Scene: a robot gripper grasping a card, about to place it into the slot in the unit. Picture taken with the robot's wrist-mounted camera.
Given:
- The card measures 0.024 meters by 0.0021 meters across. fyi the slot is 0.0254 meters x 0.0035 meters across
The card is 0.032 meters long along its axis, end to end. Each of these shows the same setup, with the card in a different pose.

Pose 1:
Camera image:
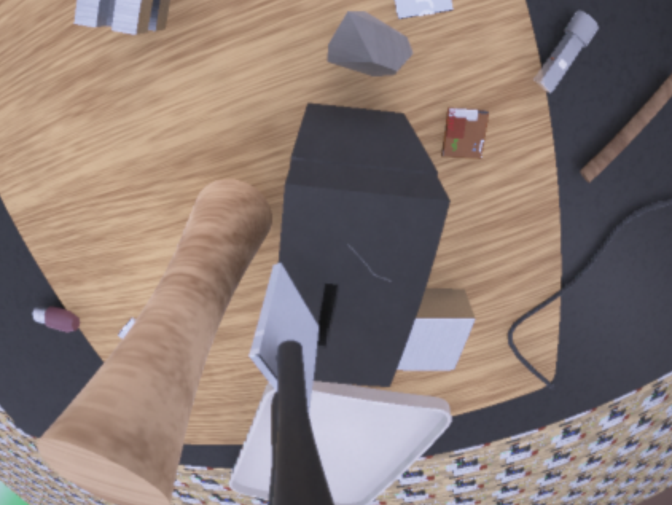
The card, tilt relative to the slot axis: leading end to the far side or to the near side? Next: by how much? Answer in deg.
0°

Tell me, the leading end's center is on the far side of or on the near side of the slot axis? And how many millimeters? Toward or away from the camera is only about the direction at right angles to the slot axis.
near side, 12 mm

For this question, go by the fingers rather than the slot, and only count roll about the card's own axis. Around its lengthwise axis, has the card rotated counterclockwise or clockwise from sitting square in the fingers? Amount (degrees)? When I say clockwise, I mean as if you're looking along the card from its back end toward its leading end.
counterclockwise, 30°

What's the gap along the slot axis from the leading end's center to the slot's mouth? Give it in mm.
5 mm

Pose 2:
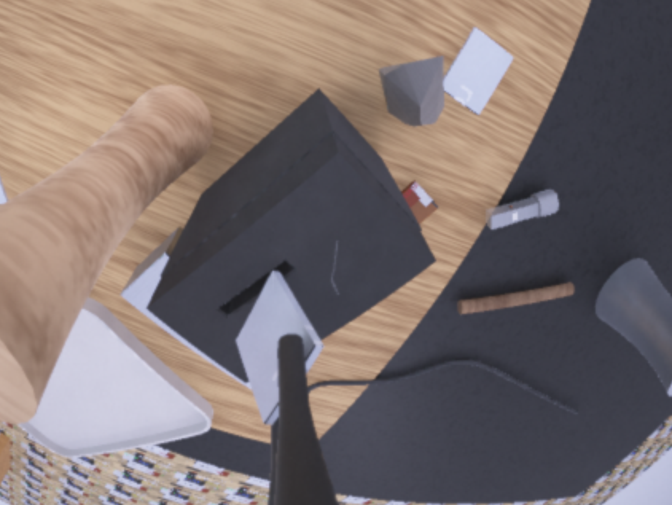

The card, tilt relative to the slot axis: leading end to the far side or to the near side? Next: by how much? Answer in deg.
far side, 8°

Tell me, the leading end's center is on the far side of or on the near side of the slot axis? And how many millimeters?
far side, 3 mm

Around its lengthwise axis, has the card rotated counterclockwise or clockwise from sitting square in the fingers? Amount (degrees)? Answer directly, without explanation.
clockwise, 24°

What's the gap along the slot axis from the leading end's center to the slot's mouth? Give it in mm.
3 mm

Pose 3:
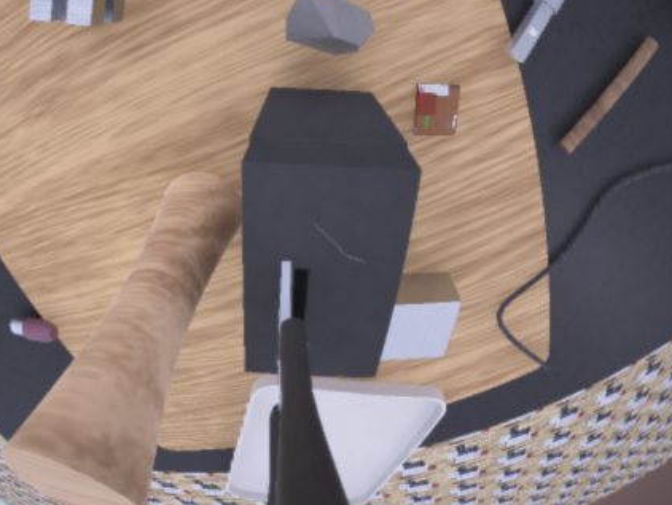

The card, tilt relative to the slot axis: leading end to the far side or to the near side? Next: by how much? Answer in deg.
near side, 3°

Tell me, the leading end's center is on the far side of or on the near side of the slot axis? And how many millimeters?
near side, 4 mm

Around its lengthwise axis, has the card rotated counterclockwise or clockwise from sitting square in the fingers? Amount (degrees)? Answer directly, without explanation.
counterclockwise, 5°

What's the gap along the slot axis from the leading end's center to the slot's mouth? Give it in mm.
1 mm

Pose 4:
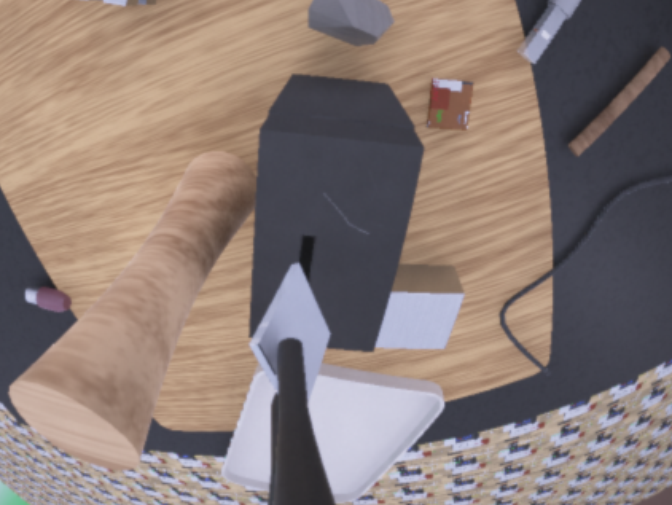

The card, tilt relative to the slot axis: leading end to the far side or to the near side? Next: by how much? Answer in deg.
far side, 3°

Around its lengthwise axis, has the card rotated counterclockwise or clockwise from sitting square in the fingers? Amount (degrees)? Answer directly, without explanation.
counterclockwise, 28°

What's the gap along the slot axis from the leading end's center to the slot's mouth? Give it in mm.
12 mm
